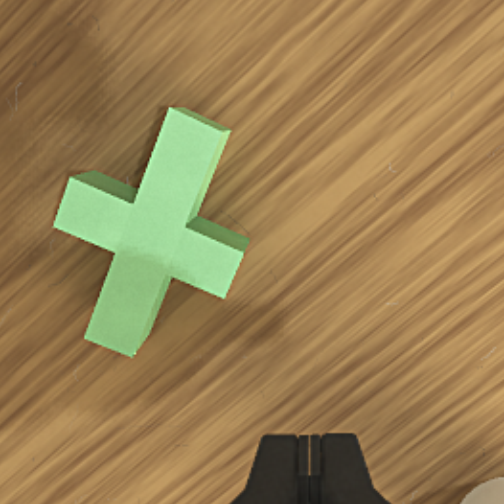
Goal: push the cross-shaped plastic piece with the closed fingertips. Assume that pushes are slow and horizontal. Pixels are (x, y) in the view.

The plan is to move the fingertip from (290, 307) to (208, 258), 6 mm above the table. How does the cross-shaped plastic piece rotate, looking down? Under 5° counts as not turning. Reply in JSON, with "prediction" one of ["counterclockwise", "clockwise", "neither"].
{"prediction": "neither"}
